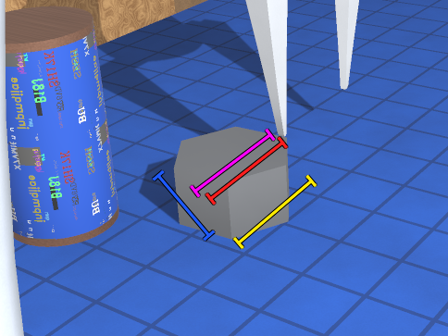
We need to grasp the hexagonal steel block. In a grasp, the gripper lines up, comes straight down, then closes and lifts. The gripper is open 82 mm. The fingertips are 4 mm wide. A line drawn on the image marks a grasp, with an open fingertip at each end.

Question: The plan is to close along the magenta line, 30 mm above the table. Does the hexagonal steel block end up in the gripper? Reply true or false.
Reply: true
